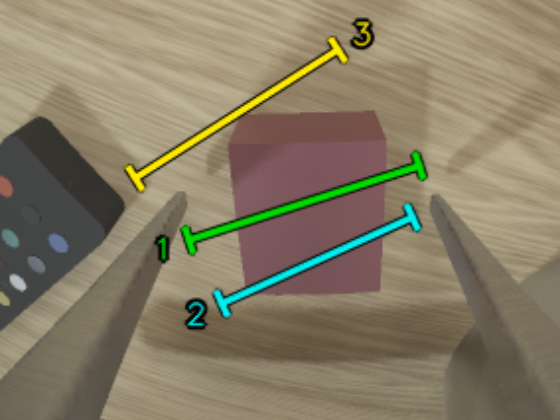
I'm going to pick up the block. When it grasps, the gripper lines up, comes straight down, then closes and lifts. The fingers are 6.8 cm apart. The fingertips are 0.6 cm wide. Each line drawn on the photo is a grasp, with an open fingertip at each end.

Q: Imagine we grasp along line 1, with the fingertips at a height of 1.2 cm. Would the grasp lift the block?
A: Yes.
